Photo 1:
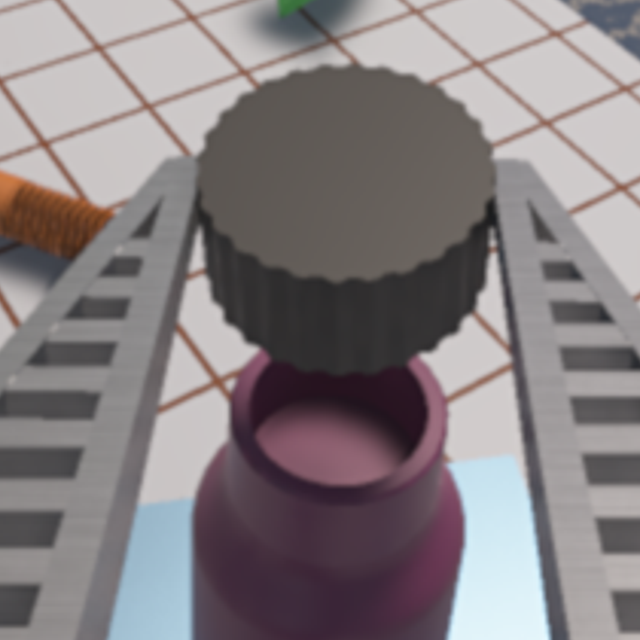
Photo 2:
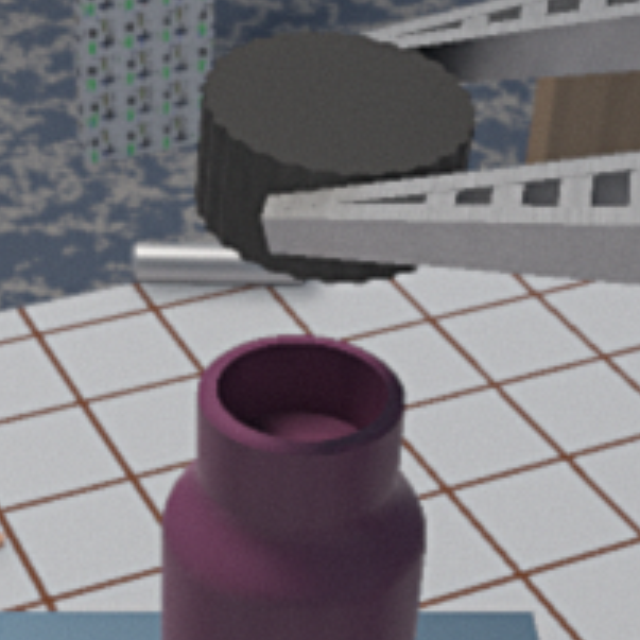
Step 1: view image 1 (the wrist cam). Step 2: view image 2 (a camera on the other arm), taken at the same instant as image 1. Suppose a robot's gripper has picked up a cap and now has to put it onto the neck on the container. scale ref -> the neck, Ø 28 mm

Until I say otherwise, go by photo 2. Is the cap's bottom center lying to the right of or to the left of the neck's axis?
Right

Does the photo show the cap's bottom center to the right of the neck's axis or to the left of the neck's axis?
Right

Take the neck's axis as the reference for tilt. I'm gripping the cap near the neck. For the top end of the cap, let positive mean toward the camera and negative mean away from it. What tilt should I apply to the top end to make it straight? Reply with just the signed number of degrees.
-4.3

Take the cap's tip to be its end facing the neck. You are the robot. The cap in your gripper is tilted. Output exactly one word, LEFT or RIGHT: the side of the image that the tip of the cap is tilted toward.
LEFT
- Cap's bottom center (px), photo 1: (346, 256)
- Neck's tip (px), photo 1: (339, 406)
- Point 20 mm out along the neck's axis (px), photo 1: (349, 296)
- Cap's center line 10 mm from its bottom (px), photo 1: (346, 195)
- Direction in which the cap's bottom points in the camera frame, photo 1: [0.00, 0.79, 0.61]
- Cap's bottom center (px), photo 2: (325, 206)
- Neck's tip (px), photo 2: (301, 389)
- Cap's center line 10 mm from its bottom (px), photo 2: (334, 136)
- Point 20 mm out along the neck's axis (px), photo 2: (309, 259)
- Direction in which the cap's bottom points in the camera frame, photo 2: [-0.08, 0.74, 0.67]
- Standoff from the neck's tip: 28 mm
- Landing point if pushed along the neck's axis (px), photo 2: (313, 394)
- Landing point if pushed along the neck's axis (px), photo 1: (333, 417)
